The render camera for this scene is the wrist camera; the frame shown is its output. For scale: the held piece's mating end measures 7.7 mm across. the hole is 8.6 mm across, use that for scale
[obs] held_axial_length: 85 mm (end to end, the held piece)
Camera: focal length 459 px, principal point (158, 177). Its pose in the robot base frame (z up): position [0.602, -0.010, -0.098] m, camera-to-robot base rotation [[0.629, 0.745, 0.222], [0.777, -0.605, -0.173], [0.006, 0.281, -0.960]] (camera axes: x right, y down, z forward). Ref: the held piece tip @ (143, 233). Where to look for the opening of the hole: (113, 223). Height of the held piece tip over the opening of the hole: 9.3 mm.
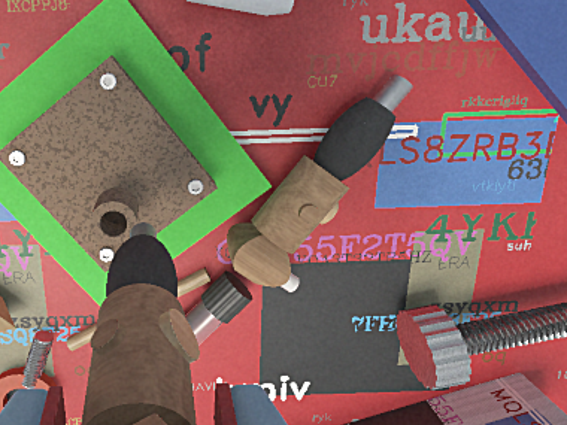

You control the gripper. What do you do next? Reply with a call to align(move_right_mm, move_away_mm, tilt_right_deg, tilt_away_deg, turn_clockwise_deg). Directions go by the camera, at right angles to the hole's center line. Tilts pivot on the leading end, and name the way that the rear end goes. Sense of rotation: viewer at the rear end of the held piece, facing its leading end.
align(-9.3, 2.2, -2, -6, 0)
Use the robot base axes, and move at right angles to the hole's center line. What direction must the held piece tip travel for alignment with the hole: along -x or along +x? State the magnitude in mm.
-x, 5 mm
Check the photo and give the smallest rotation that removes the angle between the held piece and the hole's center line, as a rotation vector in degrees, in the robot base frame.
[-3, -5, 0]
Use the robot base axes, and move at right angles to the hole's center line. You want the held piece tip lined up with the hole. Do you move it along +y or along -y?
-y
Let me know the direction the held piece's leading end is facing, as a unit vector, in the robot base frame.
[-0.09, 0.06, -0.99]
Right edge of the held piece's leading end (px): (156, 235)
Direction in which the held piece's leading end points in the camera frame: [-0.02, -0.38, 0.92]
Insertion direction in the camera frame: [-0.01, -0.28, 0.96]
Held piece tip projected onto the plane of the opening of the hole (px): (144, 221)
